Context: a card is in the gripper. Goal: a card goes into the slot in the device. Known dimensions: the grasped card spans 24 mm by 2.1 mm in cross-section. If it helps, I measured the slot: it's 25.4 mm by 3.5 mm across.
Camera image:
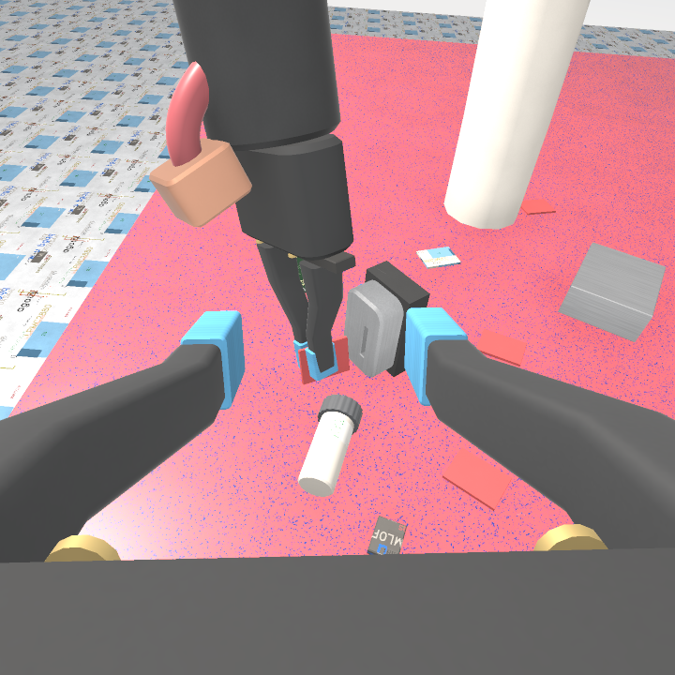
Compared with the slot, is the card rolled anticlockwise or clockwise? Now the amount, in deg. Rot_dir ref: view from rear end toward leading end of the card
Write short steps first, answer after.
Across its leading end, its midline runs from (346, 336) to (349, 369)
Matched to the slot, that would run from (349, 339) to (346, 366)
So it's rolled about 18° anticlockwise
Final answer: 18° anticlockwise

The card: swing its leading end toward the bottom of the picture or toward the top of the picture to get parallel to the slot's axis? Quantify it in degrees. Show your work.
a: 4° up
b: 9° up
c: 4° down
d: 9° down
Leading end at (348, 353)
30 mm back along its center line: (303, 366)
If it were straight, that would be at (308, 373)
The difference has a component of 8.2 px toward the top of the picture
At about 1.67 px/mm, that's 8.2 / 1.67 = 4.9 mm
Its rear end leans asin(4.9 / 30) = 9° that way, so its leading end points toward the bottom of the picture
Final answer: b

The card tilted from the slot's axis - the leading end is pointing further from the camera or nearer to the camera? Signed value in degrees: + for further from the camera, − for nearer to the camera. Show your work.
If it were straight, the card would be seen about 62° from end-on
It's seen about 69° from end-on
Its rear end leans 69 - 62 = 7° further from the camera, so its leading end points nearer to the camera
Final answer: -7

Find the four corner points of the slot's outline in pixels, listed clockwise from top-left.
(363, 325), (367, 329), (363, 357), (360, 353)

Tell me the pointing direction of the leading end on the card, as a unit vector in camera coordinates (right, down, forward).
[0.90, -0.27, 0.33]

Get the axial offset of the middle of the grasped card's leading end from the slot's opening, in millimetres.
12.6

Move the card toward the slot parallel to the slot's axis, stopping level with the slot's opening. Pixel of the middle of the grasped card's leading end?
(363, 345)
